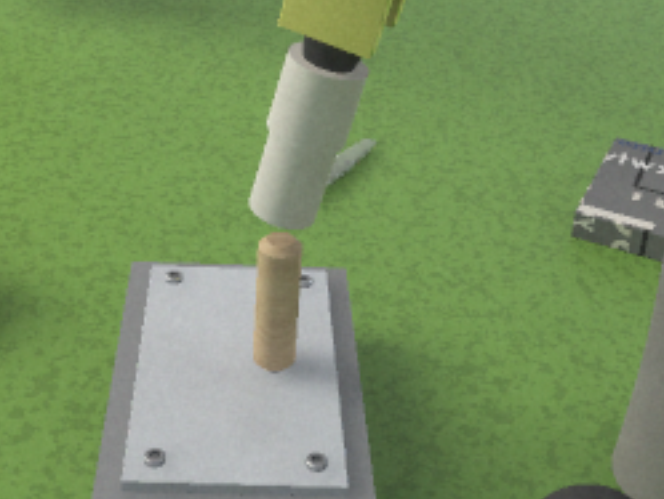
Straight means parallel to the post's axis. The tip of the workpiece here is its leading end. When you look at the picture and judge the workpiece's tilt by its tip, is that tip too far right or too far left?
The tip is too far left.

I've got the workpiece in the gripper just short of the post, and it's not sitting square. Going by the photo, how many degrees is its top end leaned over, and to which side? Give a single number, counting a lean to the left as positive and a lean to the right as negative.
-12.4°

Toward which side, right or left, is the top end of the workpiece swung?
right

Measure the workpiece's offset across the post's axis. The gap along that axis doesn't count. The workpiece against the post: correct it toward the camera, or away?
toward the camera
